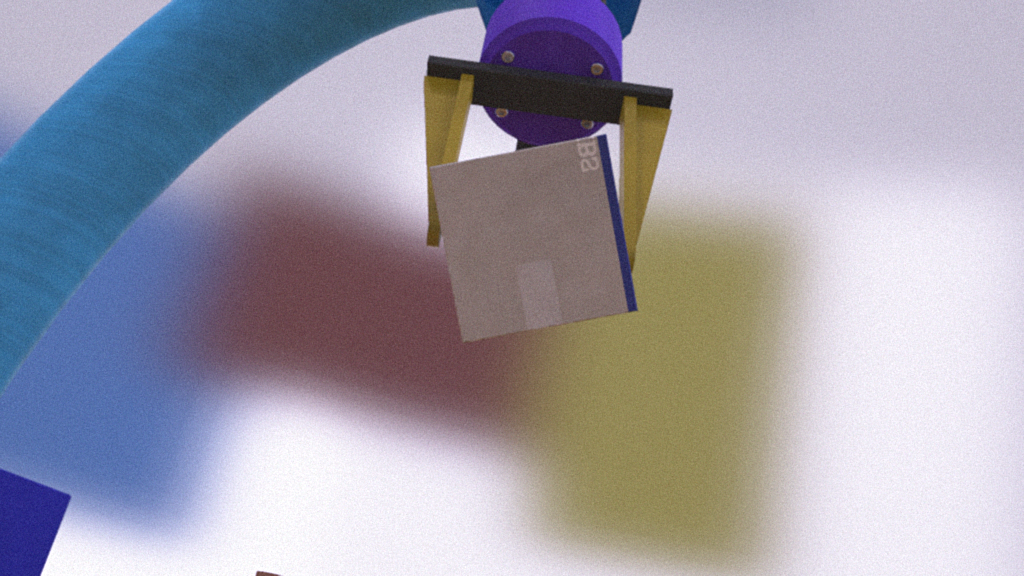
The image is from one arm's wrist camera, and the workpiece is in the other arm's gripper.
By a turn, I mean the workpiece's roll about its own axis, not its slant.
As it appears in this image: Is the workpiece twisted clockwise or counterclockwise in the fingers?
counterclockwise
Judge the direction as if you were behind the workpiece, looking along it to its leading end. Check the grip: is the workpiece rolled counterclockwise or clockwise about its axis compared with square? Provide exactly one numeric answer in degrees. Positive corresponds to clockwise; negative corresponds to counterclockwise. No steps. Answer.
+18
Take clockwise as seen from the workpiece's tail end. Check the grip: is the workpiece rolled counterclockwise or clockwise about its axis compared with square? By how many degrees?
clockwise, 18°
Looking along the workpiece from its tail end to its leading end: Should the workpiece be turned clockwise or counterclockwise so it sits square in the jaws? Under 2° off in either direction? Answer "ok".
counterclockwise
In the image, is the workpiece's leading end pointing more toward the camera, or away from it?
toward
